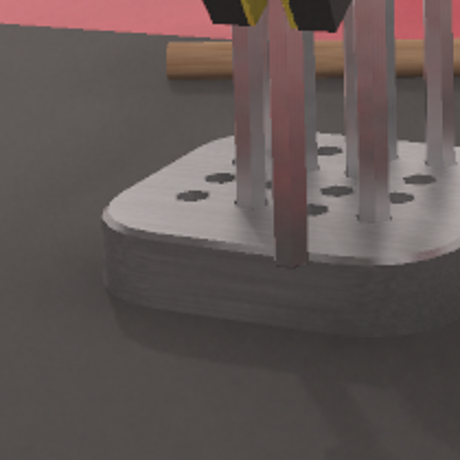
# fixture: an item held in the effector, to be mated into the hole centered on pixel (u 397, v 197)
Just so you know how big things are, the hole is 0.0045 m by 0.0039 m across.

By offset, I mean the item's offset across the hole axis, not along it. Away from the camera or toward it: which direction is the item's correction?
Away from the camera.

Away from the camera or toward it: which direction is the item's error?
Toward the camera.

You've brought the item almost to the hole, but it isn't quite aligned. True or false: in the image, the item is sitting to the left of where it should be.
True

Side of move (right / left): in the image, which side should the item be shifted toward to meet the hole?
Right

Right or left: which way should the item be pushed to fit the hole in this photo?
It should be pushed to the right.
